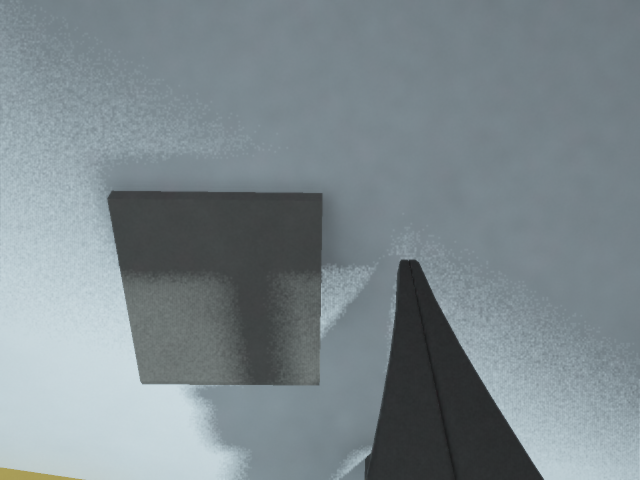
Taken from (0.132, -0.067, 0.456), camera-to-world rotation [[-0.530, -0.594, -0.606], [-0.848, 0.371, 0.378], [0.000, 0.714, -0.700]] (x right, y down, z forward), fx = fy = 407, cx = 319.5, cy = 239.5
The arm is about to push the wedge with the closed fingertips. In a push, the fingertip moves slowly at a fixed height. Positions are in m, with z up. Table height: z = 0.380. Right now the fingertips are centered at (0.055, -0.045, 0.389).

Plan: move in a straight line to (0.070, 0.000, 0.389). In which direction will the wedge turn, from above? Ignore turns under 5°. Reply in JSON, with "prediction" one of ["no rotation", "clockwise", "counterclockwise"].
{"prediction": "counterclockwise"}

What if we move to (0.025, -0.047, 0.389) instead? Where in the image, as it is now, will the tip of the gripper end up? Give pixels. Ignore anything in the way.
(456, 319)
